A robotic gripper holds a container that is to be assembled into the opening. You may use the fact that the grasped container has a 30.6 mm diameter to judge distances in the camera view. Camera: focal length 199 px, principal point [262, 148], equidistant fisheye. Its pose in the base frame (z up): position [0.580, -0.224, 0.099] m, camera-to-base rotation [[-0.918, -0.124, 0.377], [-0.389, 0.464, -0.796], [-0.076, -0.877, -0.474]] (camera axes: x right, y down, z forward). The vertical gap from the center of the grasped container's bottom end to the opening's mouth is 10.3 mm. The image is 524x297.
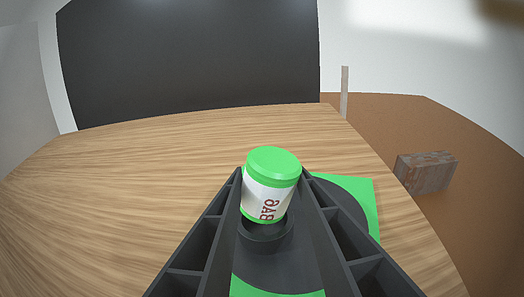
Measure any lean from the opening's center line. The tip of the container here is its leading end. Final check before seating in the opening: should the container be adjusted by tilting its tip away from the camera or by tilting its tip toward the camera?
It should be adjusted by tilting its tip 2° toward the camera.

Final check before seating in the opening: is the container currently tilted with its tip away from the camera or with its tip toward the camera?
It is tilted with its tip 2° away from the camera.

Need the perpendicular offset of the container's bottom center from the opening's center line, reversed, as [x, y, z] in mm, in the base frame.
[-0.8, -1.0, 0.0]

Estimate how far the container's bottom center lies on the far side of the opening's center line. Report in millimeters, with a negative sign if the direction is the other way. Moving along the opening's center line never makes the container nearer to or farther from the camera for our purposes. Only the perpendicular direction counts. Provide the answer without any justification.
-0.5

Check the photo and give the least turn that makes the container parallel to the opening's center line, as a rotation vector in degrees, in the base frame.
[-5, 15, 0]

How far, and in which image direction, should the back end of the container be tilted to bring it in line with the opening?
16° to the left

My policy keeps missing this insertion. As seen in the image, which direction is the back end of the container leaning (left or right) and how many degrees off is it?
Right, 16 degrees

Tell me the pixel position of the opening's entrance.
[264, 217]

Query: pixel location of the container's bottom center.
[261, 207]

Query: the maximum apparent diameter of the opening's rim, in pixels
46

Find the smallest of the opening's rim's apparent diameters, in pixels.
34

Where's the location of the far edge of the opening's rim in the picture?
[262, 201]

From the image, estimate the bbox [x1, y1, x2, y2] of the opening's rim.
[241, 201, 287, 235]

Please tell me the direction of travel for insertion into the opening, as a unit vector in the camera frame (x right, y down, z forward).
[0.08, 0.88, 0.47]

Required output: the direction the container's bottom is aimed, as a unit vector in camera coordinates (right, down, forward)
[-0.20, 0.85, 0.48]

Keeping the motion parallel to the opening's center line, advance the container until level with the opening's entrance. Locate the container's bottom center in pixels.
[262, 218]

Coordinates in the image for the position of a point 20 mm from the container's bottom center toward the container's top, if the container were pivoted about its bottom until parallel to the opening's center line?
[258, 183]
